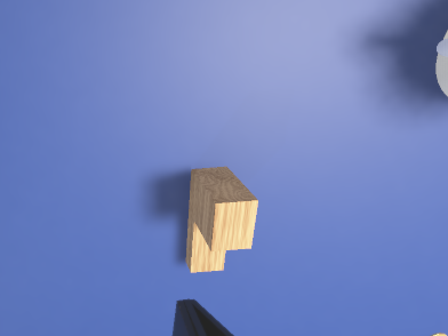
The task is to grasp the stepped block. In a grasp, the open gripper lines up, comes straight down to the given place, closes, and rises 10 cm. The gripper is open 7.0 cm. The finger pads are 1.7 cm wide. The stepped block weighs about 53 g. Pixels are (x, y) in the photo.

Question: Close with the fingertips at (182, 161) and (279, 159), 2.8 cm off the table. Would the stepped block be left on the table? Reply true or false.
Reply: true
